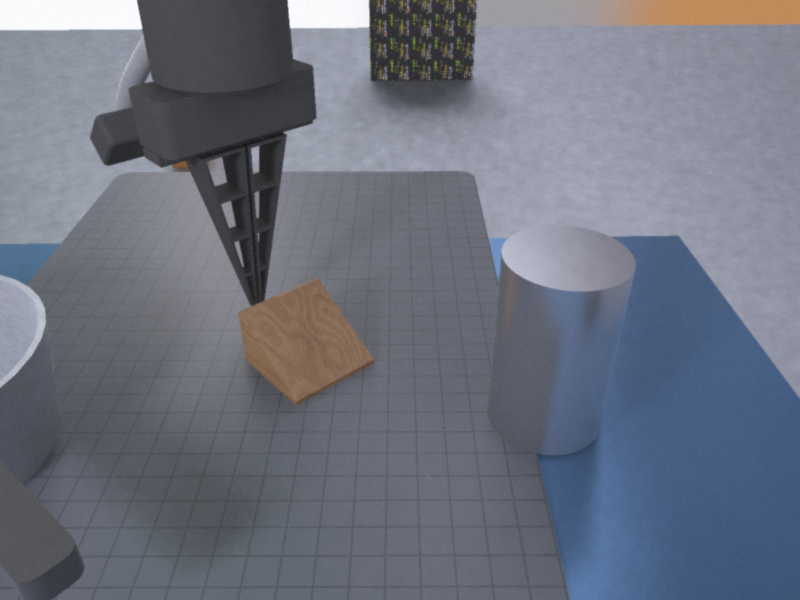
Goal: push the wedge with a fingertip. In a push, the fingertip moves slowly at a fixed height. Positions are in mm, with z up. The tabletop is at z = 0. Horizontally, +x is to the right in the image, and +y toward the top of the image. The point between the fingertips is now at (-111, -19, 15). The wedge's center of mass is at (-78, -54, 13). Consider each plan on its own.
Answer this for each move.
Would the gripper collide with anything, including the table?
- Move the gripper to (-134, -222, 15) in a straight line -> Yes
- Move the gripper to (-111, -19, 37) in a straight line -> No
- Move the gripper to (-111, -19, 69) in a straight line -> No
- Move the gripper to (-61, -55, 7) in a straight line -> Yes
